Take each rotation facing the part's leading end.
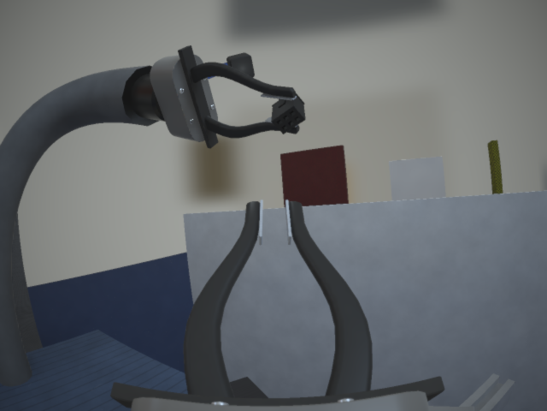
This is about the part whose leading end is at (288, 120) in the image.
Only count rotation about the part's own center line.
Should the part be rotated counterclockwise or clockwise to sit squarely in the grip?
Clockwise
